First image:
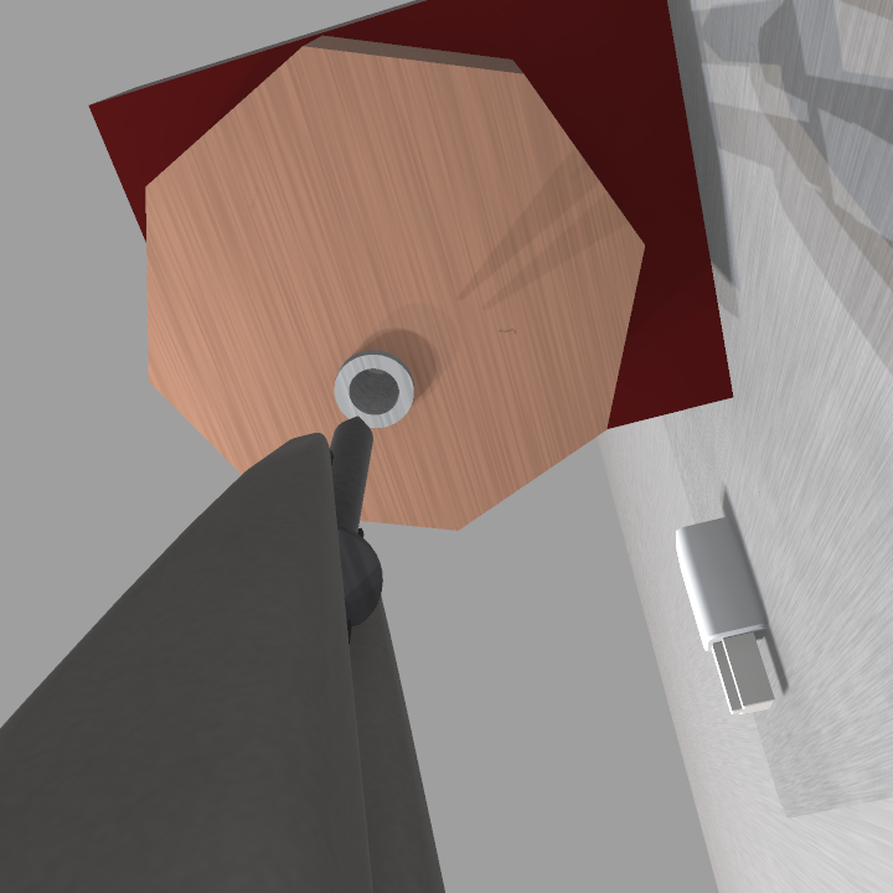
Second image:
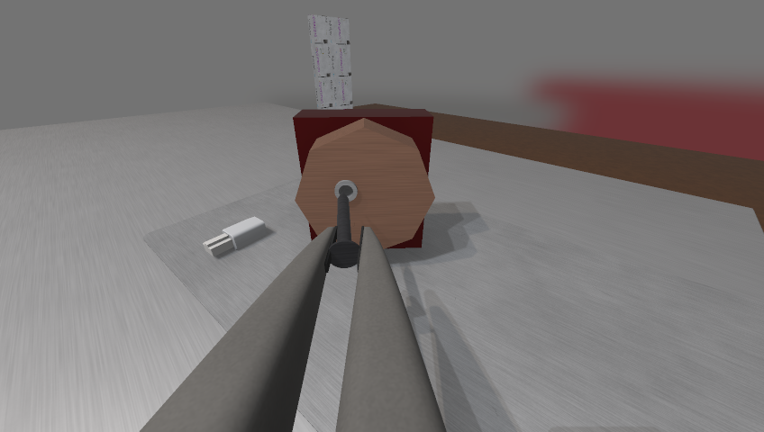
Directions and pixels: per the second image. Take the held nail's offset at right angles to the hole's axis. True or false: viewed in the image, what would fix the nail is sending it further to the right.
True

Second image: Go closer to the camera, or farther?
Farther.

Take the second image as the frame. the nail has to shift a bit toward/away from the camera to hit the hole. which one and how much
away, 2.3 mm

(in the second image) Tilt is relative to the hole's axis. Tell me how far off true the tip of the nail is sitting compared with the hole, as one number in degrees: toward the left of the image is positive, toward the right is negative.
5.0°

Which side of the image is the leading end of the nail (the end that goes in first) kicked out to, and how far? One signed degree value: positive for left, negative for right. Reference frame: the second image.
5.0°
